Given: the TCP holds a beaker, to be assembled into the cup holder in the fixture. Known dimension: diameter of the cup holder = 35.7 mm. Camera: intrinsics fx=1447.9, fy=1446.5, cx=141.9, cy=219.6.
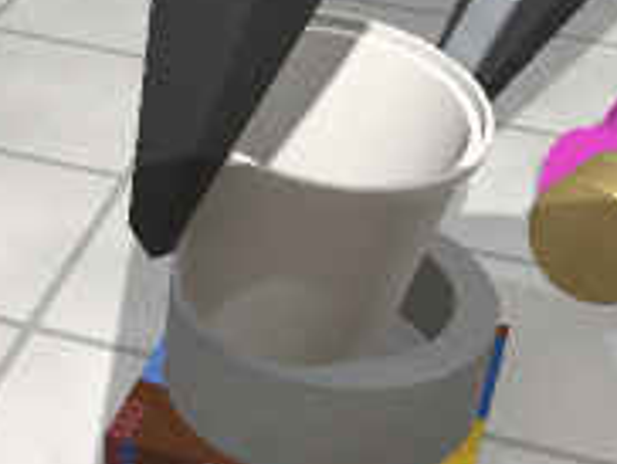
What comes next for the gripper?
Tilt the beaker's tail end 4° left and 5° away from the camera, pivoting on its bottom. Shift the beaker 6.9 mm right and 6.0 mm away from the camera. Then slide it straight in.
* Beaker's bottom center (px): (285, 289)
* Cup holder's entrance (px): (333, 284)
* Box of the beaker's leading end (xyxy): [177, 222, 392, 365]
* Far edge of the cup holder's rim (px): (341, 220)
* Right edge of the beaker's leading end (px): (392, 311)
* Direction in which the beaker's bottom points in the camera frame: [-0.11, 0.78, 0.62]
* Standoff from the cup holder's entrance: 1.9 mm
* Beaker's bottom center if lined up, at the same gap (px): (335, 273)
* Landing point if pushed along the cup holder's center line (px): (283, 300)
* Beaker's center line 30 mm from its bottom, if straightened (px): (309, 106)
